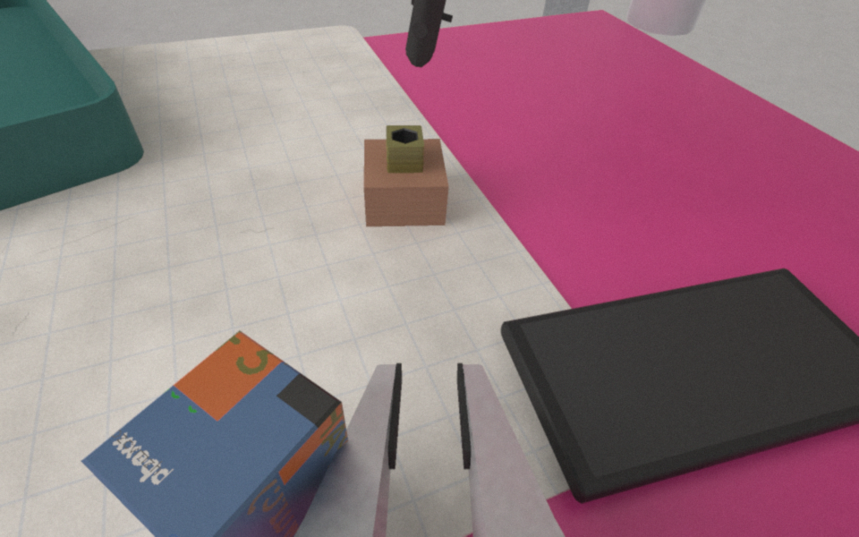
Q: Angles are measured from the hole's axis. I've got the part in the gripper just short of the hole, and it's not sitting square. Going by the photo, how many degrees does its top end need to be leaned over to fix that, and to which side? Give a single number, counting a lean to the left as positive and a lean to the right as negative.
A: 10°

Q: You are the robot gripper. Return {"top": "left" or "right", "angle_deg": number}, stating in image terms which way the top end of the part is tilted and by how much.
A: {"top": "right", "angle_deg": 10}

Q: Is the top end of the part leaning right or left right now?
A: Right

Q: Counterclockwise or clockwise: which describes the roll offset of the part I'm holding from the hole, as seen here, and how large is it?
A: Clockwise, 17°.

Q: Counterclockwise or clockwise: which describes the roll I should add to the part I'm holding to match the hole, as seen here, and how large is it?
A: Counterclockwise, 17°.

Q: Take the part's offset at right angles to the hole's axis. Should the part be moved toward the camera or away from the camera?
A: toward the camera

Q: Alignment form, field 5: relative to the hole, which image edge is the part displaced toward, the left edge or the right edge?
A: Right edge
